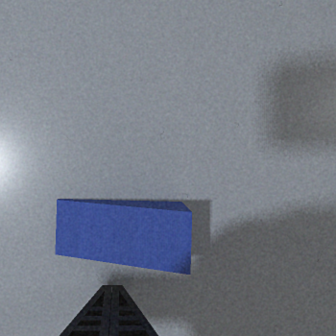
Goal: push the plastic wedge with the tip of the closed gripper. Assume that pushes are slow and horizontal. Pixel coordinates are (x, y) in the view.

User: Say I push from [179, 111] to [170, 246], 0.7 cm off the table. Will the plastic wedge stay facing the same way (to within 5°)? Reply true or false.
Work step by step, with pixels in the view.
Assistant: In the view, it goes mostly down.
The center of mass is at [135, 231].
The push's line passes right of the center of mass.
Pushing down, right of the center of mass, turns it clockwise.
Answer: false
